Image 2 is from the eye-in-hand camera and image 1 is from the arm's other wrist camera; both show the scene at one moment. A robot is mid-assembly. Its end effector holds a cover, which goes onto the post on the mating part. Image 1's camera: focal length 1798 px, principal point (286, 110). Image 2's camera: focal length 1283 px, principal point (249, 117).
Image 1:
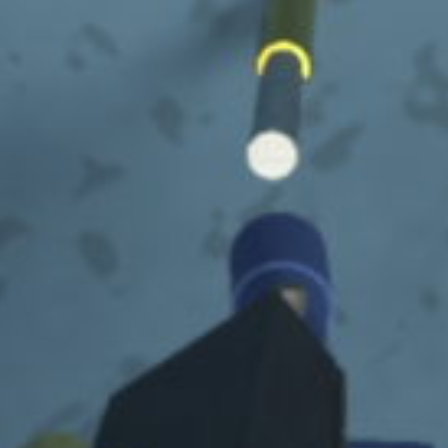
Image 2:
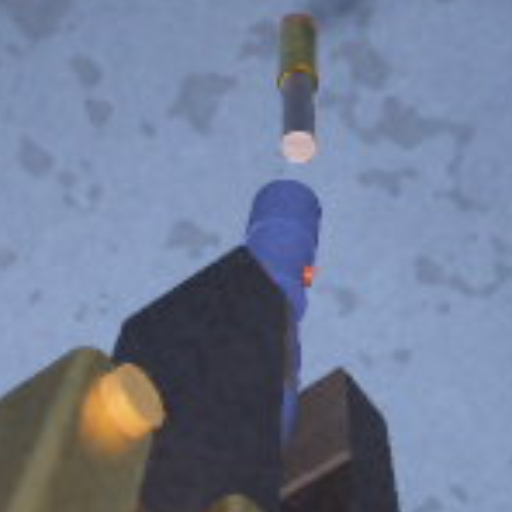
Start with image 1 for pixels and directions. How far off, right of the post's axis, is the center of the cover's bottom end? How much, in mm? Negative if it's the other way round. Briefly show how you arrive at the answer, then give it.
Leading end at (278, 256), post at (272, 155)
Gap along the axis ≈ 24.5 mm
Pushed straight on, it lands at (288, 160)
Its miss has a component of 16.4 px right
Scale that way ≈ 9.23 px/mm
Offset = 16.4 / 9.23 = 1.8 mm
Final answer: 1.8
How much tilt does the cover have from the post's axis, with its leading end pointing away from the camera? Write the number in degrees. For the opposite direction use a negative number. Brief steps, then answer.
If it were straight, the cover would be seen about 25° from end-on
It's seen about 24° from end-on
Its tail end leans 25 - 24 = 1° toward the camera, so its leading end points away from the camera
Final answer: 1
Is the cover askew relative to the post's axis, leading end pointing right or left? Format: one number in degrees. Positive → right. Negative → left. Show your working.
Leading end at (278, 256)
10 mm back along its center line: (281, 300)
If it were straight, that would be at (273, 302)
The difference has a component of 7.6 px right
At about 11.06 px/mm, that's 7.6 / 11.06 = 0.7 mm
Its tail end leans asin(0.7 / 10) = 4° that way, so its leading end points left
Final answer: -4
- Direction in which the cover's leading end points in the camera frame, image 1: [-0.03, -0.33, 0.94]
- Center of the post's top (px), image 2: (298, 146)
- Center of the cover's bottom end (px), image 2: (286, 210)
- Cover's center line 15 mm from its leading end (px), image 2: (277, 263)
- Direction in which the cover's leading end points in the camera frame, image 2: [0.10, -0.36, 0.93]
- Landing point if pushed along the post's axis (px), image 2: (287, 143)
